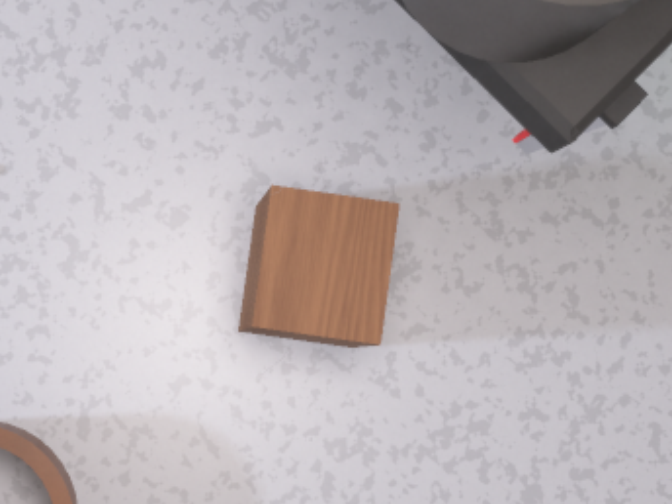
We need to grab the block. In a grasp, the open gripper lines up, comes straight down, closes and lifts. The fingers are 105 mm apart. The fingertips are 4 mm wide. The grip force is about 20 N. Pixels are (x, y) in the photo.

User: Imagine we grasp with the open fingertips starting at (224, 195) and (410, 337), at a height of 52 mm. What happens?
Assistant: It's held firmly, and lifts cleanly.
